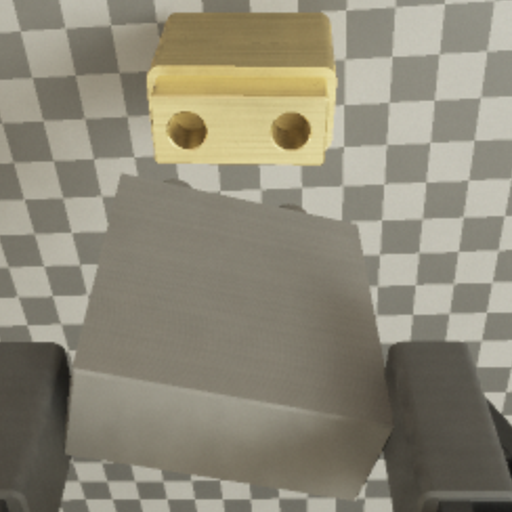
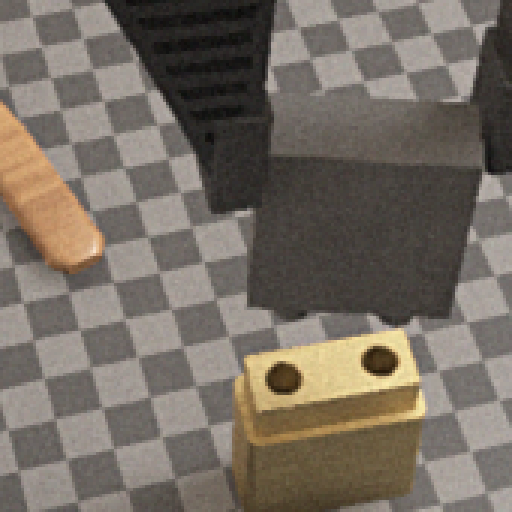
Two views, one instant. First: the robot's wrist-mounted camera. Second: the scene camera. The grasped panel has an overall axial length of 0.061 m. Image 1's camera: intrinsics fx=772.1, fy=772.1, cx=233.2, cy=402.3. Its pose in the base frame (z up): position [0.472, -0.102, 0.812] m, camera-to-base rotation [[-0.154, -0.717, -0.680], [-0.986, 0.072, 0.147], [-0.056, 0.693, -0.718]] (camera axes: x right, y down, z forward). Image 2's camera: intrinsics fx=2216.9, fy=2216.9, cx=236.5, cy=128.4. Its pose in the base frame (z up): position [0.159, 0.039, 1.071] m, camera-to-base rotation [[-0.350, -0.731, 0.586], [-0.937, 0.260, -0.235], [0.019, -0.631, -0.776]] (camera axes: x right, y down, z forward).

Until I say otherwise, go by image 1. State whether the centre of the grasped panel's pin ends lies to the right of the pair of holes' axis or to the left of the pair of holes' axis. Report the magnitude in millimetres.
0.5 mm right

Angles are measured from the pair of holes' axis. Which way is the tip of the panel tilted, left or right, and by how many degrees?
Left, 2 degrees

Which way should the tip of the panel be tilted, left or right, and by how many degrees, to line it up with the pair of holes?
Right, 2 degrees

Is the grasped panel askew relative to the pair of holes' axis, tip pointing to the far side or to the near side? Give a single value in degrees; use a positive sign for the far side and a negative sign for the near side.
0

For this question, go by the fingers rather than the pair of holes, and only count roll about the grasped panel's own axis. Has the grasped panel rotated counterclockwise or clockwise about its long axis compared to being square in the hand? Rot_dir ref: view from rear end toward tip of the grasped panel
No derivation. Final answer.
Clockwise

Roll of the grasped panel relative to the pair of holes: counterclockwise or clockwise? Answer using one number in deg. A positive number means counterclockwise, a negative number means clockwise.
-14

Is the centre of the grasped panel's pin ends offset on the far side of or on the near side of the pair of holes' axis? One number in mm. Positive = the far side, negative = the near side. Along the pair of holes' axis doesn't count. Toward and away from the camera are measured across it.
2.8

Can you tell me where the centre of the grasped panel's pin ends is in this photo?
(232, 209)

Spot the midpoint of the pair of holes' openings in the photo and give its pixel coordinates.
(238, 132)

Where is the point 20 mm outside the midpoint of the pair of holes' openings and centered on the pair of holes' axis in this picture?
(233, 177)

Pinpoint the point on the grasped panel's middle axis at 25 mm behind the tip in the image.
(230, 285)

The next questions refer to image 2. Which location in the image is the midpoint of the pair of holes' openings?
(332, 369)

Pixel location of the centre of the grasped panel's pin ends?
(342, 311)

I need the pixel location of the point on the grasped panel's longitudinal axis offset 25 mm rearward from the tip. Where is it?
(354, 240)

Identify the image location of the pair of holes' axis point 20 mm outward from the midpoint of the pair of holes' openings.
(336, 318)

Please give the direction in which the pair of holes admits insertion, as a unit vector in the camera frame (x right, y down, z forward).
[-0.02, 0.63, 0.78]

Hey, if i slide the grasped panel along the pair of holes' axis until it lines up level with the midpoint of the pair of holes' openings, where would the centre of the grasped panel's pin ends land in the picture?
(335, 379)

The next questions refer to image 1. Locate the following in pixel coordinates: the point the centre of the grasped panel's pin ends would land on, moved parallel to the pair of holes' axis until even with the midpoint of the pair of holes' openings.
(239, 144)

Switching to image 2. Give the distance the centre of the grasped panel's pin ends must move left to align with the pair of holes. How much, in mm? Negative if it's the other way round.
1.1

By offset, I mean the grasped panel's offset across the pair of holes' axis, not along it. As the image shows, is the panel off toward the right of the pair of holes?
Yes
